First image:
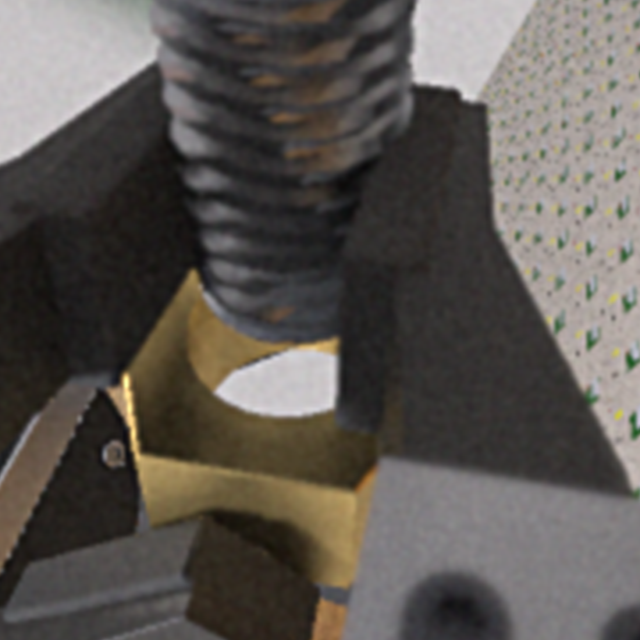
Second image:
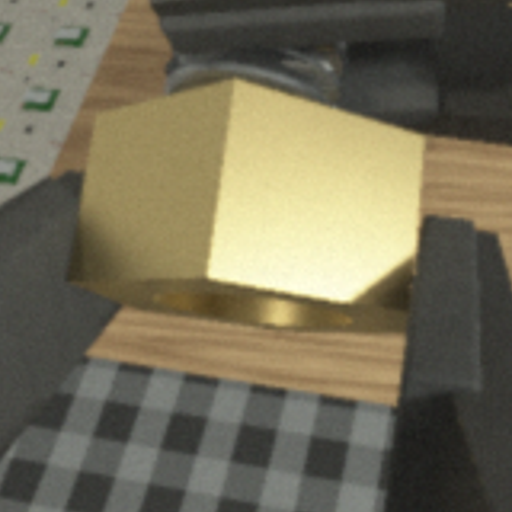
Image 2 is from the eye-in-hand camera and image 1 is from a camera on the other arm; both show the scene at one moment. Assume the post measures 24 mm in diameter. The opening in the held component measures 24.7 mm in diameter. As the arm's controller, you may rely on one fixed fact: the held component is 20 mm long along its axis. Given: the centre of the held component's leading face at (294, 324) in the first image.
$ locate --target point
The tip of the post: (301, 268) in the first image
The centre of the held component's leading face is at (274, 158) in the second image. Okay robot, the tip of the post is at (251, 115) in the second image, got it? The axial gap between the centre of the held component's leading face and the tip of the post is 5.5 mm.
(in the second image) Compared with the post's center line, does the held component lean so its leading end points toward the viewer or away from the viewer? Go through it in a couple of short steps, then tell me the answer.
If it were straight, the held component would be seen about 73° from end-on
It's seen about 70° from end-on
Its back end leans 73 - 70 = 3° toward the viewer, so its leading end points away from the viewer
Answer: away
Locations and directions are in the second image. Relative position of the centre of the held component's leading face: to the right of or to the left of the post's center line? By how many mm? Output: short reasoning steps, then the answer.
Leading end at (274, 158), post at (251, 115)
Gap along the axis ≈ 5.5 mm
Pushed straight on, it lands at (280, 118)
Its miss has a component of 29.5 px to the right
Scale that way ≈ 7.64 px/mm
Offset = 29.5 / 7.64 = 3.9 mm
Answer: right, 3.9 mm
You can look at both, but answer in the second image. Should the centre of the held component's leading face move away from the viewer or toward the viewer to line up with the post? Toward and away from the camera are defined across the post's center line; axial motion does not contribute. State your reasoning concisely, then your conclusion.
The second image: leading end at (274, 158), post at (251, 115)
The first image: leading end at (294, 324), post at (301, 268)
Let g be the gap along the axis, d the offset away from the second image's camera, and s the offset to the right in the second image
s ≈ 3.9 mm
In the second image it looks 4.8 mm out along the axis: 0.94 g + 0.35 d - 0.01 s = 4.8
In the first image it looks -1.2 mm across the axis (right is positive): 1.0 d - 0.04 s = -1.2
Solving: g = 5.5 mm, d = -1.0 mm
Answer: away
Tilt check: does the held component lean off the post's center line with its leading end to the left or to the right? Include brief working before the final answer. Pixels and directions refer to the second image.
Leading end at (274, 158)
20 mm back along its center line: (255, 308)
If it were straight, that would be at (249, 308)
The difference has a component of 5.9 px to the right
At about 7.96 px/mm, that's 5.9 / 7.96 = 0.7 mm
Its back end leans asin(0.7 / 20) = 2° that way, so its leading end points to the left
Answer: left
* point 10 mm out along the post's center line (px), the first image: (304, 321)
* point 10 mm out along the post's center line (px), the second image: (239, 187)
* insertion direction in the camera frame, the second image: [0.14, -0.98, 0.14]
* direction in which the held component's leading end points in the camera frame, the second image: [0.10, -0.98, 0.17]
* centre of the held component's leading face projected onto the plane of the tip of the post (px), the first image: (292, 294)
